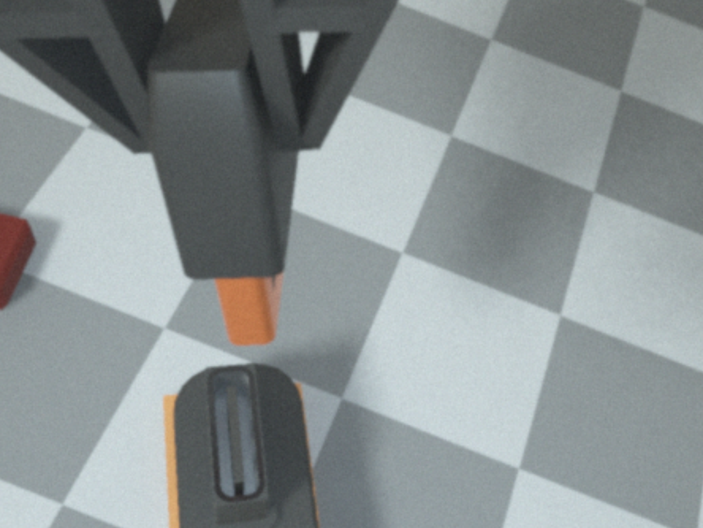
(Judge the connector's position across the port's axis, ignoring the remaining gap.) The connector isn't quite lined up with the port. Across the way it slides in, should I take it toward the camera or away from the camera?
toward
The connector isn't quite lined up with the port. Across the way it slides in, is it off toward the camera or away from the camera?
away
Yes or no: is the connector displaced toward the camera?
No
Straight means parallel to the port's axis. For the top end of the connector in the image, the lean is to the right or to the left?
left
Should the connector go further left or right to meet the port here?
left
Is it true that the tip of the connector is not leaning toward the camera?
No
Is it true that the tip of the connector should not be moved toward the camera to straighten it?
Yes
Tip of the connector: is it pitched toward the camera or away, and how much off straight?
Toward, 17°
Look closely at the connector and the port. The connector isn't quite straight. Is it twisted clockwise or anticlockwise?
clockwise
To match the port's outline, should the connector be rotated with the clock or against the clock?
against
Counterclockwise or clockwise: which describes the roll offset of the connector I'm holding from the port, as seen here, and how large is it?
Clockwise, 11°.
